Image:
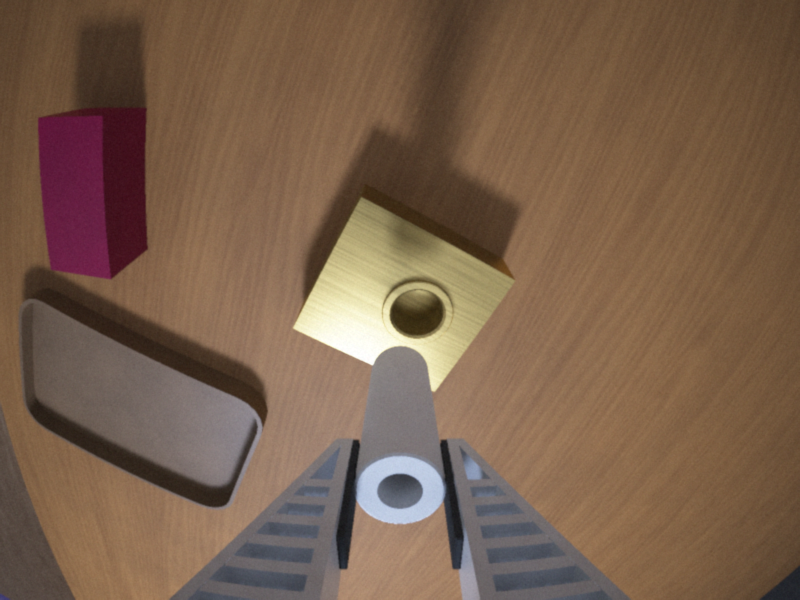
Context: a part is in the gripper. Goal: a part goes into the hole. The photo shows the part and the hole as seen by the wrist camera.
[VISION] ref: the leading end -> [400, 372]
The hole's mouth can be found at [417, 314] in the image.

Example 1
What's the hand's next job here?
Tilt the part's back end 13° further from the camera, pivoting on its leading end. Shift the part 7.9 mm to the right and 4.8 mm nearer to the camera. Then slide it straight in.
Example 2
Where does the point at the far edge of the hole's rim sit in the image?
[418, 336]
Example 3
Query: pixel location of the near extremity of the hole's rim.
[416, 291]
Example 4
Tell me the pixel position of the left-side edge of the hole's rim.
[391, 316]
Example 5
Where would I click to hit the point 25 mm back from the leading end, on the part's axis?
[400, 403]
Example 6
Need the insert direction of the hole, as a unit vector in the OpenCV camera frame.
[-0.01, -0.45, 0.89]
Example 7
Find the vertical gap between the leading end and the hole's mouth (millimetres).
32.5
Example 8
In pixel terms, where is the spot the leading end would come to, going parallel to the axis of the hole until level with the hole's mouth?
[399, 325]
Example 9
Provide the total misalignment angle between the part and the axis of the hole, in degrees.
13
